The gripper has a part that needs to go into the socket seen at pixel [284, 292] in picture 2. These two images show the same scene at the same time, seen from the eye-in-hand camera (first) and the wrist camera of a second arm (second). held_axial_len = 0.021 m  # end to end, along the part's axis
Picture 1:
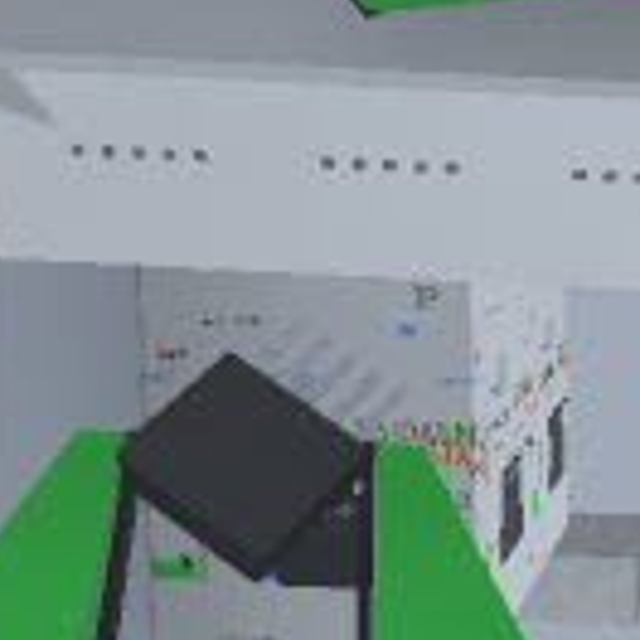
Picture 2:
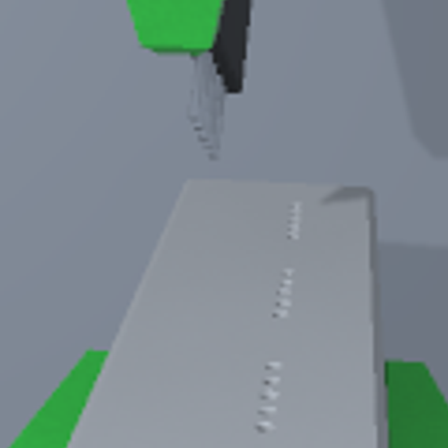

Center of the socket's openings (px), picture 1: (388, 166)
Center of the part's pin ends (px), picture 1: (353, 356)
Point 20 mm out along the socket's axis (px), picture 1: (385, 348)
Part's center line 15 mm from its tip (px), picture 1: (233, 471)
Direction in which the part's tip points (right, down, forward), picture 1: [0.60, -0.53, 0.60]
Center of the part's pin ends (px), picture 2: (203, 139)
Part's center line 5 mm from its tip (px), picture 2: (209, 88)
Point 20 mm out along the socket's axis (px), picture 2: (291, 84)
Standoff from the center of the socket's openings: 14 mm
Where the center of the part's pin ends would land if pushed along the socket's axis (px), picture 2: (202, 280)
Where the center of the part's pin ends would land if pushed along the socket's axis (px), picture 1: (358, 234)
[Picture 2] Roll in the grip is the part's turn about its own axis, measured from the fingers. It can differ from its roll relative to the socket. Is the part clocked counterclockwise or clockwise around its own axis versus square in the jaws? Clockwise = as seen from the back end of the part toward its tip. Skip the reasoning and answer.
Clockwise
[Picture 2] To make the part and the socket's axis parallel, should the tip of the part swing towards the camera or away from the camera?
Away
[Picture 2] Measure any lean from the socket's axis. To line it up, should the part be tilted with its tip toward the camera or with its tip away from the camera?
Tilt it 35° with its tip away from the camera.
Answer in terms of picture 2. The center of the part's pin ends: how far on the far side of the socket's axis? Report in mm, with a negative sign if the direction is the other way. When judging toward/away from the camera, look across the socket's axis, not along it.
3
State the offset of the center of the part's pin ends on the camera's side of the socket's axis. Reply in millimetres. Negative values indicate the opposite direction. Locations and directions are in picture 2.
-3
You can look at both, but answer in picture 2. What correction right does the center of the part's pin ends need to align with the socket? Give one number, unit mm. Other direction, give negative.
8
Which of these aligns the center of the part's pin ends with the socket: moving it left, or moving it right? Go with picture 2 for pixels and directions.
Right
